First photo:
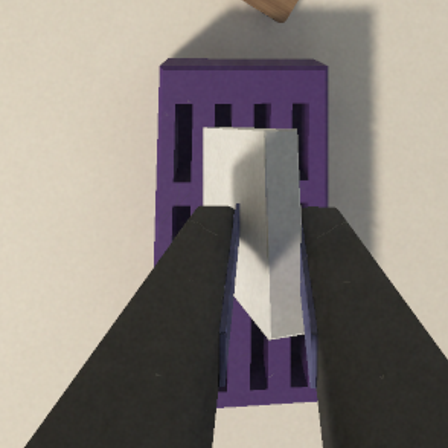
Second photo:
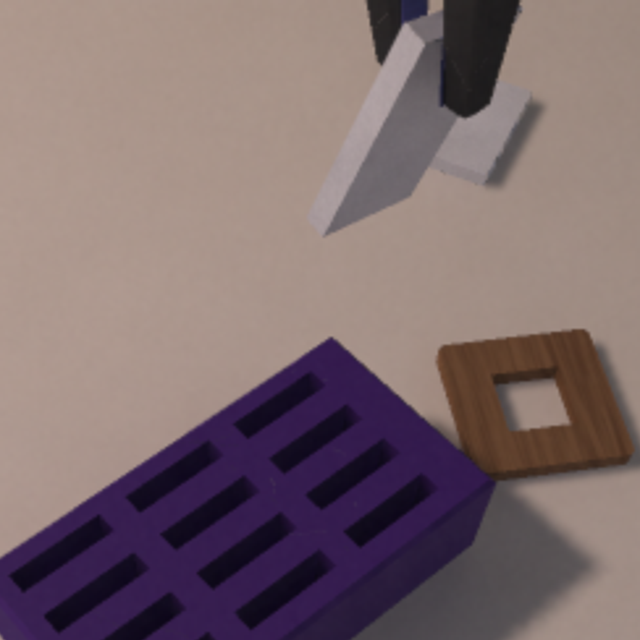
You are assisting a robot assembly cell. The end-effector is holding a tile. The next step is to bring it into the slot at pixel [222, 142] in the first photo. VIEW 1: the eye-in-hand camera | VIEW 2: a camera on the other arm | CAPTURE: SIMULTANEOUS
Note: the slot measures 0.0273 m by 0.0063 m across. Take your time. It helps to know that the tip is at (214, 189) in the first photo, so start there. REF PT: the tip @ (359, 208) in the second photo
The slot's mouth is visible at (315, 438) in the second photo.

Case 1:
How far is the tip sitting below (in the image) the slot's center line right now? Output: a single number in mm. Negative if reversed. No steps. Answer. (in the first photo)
-7.1
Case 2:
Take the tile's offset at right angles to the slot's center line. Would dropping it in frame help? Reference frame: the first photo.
Yes
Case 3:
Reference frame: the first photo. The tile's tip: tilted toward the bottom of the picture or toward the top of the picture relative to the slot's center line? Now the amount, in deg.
down, 11.1 degrees
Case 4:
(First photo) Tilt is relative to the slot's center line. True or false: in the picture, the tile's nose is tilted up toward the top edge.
False
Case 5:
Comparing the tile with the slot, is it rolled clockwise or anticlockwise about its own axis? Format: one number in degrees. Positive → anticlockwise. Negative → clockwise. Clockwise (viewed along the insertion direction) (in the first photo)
0.0
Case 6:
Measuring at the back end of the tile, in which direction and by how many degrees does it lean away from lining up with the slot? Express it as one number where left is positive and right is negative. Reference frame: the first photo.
-12.5°
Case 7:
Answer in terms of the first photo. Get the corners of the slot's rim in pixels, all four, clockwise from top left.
(214, 103), (232, 103), (230, 181), (213, 182)
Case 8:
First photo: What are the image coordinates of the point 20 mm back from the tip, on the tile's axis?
(237, 202)
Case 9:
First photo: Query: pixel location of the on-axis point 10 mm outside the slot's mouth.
(223, 150)
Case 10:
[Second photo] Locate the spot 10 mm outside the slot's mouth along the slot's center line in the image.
(318, 414)
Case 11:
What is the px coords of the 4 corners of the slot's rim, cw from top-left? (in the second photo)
(267, 458), (346, 403), (362, 418), (284, 474)
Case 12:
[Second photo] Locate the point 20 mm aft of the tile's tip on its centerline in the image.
(401, 132)
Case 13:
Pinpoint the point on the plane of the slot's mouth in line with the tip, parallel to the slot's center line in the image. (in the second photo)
(329, 417)
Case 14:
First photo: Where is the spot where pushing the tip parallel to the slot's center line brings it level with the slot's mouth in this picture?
(215, 122)
